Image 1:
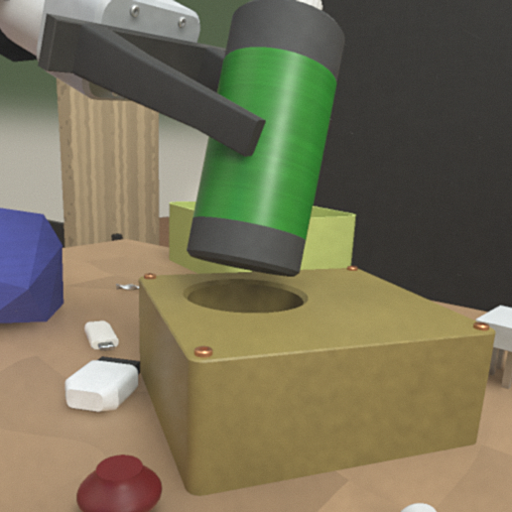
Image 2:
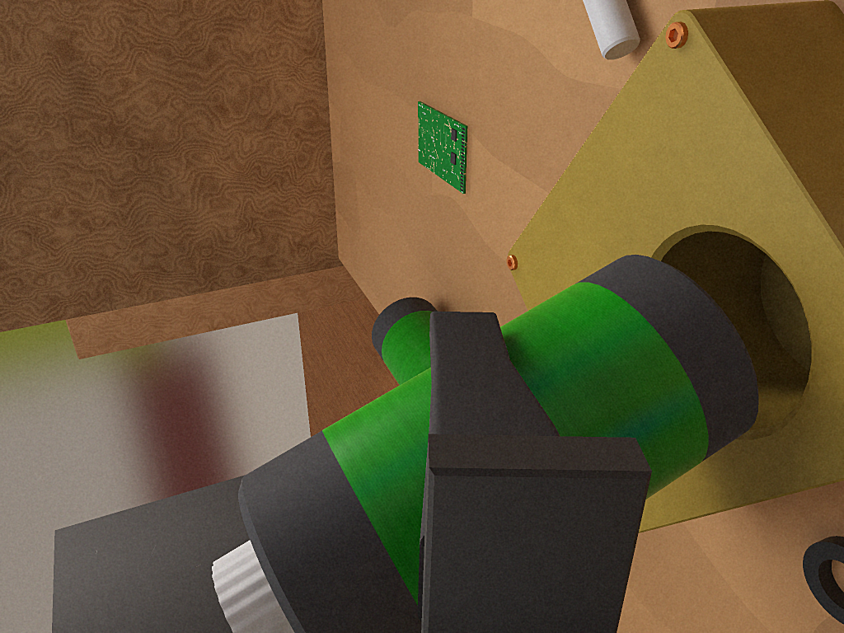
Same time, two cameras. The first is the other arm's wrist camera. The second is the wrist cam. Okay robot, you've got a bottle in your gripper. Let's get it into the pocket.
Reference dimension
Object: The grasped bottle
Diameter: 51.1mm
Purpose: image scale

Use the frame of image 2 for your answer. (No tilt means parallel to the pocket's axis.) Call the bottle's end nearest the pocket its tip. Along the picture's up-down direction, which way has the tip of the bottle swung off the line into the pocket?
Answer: Upward

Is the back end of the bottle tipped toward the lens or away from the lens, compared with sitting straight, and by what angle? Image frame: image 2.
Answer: Away from the lens, 11°

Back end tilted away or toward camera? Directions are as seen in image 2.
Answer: away

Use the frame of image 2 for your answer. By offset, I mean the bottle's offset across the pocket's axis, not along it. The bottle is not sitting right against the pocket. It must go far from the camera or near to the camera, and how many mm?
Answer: Far from the camera, by 2.1 mm.

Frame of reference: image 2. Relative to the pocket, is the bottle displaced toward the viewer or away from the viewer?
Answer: Toward the viewer

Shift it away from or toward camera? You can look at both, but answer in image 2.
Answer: Away
